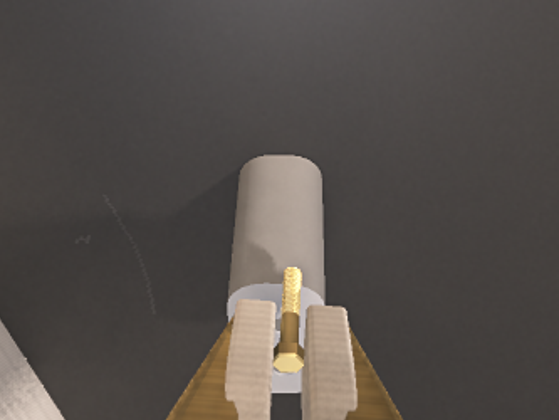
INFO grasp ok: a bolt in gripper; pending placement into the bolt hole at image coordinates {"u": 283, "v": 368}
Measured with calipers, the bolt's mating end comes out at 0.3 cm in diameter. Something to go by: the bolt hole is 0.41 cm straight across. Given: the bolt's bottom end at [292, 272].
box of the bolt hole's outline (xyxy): [272, 362, 293, 374]
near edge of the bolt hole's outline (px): [283, 362]
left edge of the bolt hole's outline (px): [272, 368]
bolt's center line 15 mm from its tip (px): [288, 353]
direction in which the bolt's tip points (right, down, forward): [0.06, -0.60, 0.79]
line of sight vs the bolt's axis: 52°
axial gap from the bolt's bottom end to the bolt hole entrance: 0.15 cm
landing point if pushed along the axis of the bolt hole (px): [292, 265]
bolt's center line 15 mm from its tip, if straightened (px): [291, 353]
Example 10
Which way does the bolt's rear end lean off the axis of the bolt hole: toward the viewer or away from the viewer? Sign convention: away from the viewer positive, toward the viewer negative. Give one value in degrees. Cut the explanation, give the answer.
0
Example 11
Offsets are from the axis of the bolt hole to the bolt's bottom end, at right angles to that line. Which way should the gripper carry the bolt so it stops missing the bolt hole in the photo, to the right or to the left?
It should carry it to the left.
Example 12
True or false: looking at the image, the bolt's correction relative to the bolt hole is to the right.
False
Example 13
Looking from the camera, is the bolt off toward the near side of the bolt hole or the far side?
Near side
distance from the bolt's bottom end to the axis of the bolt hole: 3.13 cm
